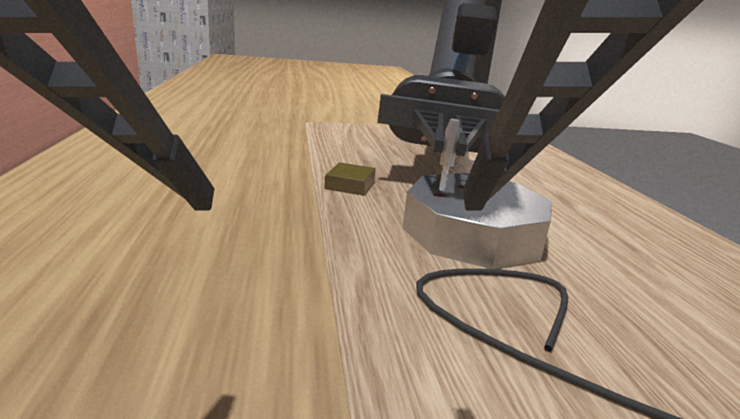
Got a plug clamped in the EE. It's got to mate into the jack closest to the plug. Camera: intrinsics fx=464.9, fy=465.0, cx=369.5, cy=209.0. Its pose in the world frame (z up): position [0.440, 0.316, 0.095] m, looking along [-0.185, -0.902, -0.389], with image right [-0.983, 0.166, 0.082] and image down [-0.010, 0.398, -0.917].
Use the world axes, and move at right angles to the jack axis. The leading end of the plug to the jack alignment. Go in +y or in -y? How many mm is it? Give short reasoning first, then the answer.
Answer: Move right ≈ -0.7 mm, along [-0.94, 0.35, 0.00]
Move away from the camera ≈ -0.7 mm, along [-0.35, -0.94, 0.00]
y: -0.7 × 0.35 + -0.7 × -0.94 = 0.4 mm
Final answer: +y, 0.4 mm
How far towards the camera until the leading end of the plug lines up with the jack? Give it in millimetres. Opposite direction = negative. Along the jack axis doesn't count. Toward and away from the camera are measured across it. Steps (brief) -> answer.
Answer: Leading end at (441, 190), jack at (439, 195)
Gap along the axis ≈ 3.3 mm
Pushed straight in, it lands at (441, 195)
Its miss has a component of 0.3 px away from the camera
Scale that way ≈ 0.52 px/mm
Offset = 0.3 / 0.52 = 0.6 mm
Final answer: 0.6
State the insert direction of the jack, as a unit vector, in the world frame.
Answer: [0.00, 0.00, -1.00]
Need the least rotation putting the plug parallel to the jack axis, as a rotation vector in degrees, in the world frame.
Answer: [0, 2, 0]
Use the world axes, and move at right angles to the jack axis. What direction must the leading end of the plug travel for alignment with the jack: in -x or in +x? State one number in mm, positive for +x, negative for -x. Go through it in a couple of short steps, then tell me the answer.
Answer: Move right ≈ -0.7 mm, along [-0.94, 0.35, 0.00]
Move away from the camera ≈ -0.7 mm, along [-0.35, -0.94, 0.00]
x: -0.7 × -0.94 + -0.7 × -0.35 = 0.9 mm
Final answer: 0.9
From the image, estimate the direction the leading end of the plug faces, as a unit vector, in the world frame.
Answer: [0.03, -0.01, -1.00]
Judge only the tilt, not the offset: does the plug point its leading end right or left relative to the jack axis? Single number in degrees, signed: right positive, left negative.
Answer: -2
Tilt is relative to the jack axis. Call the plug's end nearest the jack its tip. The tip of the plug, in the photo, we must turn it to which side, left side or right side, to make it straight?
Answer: right
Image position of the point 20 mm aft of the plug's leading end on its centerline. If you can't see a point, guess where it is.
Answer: (447, 161)
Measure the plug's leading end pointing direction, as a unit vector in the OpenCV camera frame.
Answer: [-0.11, 0.91, 0.39]
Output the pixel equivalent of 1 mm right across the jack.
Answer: 1.5
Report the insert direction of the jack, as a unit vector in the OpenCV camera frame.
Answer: [-0.08, 0.92, 0.39]
